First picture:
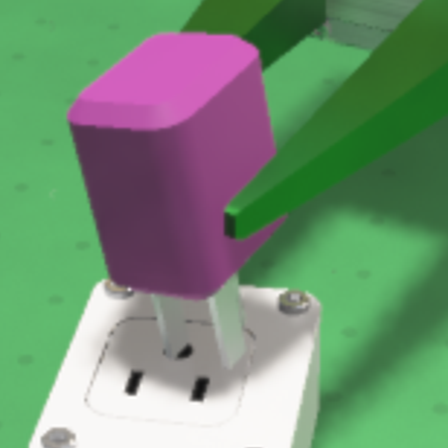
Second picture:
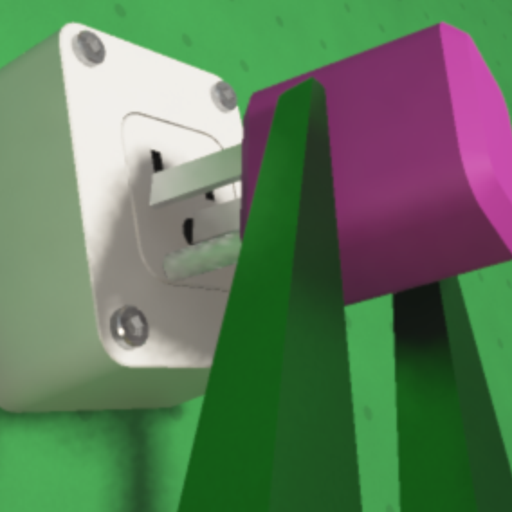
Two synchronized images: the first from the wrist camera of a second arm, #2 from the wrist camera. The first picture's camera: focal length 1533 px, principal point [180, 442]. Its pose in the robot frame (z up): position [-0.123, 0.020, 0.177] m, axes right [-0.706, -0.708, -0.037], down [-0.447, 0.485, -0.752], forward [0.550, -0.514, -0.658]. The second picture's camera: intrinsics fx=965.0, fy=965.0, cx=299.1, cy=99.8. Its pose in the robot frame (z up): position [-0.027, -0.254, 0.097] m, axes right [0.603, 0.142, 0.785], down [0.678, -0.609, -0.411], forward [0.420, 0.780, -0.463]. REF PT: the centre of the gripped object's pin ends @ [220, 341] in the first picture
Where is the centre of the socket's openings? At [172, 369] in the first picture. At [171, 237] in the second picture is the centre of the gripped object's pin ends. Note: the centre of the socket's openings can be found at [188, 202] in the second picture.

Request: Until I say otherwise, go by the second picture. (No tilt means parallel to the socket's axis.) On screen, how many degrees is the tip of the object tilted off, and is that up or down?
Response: 7°, up
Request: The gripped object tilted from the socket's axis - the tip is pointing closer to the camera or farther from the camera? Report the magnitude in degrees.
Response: 8° closer
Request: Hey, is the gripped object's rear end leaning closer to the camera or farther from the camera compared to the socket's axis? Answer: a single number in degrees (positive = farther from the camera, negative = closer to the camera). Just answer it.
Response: 8
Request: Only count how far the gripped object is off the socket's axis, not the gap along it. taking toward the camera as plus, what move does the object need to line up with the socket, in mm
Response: -10.4 mm
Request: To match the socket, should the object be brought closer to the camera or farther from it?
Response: Farther
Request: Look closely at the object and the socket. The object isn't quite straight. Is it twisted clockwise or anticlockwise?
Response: clockwise
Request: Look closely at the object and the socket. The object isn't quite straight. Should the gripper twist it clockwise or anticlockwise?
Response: anticlockwise
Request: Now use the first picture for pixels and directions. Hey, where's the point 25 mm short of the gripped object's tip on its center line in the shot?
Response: [195, 228]
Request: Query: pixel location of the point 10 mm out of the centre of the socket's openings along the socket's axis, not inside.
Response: [170, 327]
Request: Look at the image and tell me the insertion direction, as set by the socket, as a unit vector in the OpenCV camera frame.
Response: [0.04, 0.75, 0.66]
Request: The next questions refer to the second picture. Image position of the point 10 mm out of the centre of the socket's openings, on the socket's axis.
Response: [231, 181]
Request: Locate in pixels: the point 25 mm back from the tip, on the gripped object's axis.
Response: [305, 193]
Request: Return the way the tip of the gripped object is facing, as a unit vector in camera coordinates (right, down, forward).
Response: [-0.88, 0.32, 0.34]
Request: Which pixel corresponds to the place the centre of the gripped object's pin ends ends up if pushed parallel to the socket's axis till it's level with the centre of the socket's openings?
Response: [165, 240]
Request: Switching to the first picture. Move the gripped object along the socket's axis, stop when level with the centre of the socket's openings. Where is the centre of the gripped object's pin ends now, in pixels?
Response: [220, 347]
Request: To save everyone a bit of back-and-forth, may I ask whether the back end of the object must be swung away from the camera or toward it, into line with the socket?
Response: Toward
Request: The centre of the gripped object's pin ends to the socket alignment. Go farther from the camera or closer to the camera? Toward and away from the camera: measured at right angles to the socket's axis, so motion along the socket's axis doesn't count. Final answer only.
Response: closer
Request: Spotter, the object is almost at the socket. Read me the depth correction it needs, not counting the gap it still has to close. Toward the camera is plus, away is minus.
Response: +6.2 mm
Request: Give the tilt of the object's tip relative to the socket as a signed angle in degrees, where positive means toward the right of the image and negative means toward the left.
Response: +9°
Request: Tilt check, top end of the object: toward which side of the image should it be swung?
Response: Right
